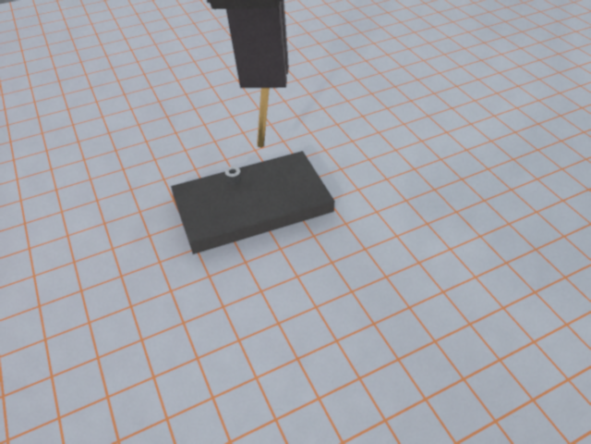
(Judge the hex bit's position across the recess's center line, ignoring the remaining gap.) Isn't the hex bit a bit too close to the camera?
No
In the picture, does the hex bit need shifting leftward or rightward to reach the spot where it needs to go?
It needs shifting leftward.
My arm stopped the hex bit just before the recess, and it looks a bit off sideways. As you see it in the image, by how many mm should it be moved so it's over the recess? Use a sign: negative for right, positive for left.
+16.7 mm
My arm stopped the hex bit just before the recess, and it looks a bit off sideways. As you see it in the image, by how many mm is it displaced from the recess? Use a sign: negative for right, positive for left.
-16.7 mm
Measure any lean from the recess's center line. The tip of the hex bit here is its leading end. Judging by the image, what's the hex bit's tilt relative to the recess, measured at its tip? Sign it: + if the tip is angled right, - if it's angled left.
-7°
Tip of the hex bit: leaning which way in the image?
Left
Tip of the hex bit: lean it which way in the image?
Right
